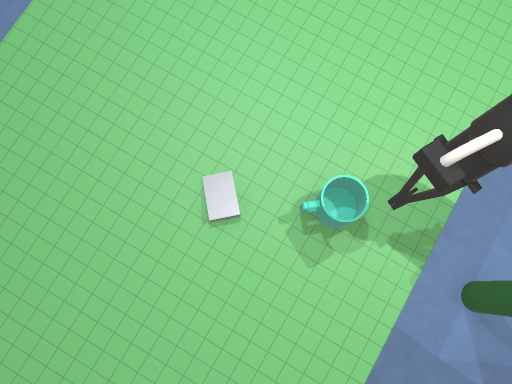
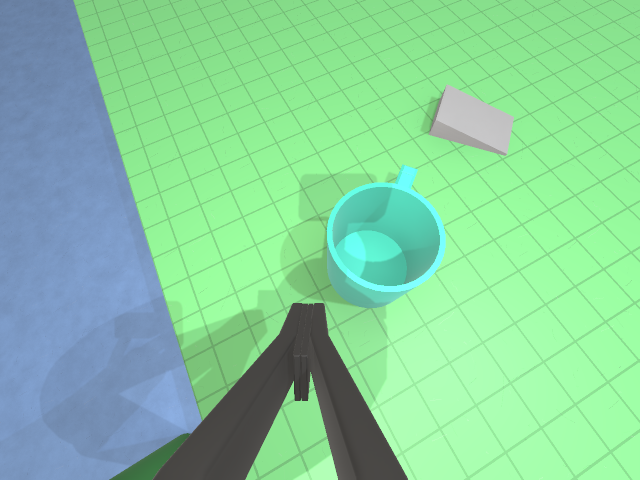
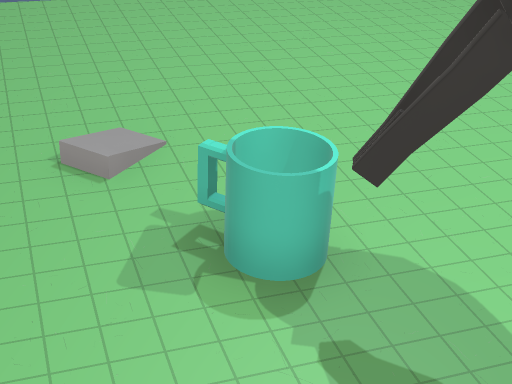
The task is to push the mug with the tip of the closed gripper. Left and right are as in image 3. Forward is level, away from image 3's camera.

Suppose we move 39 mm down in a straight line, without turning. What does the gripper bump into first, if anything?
Nothing
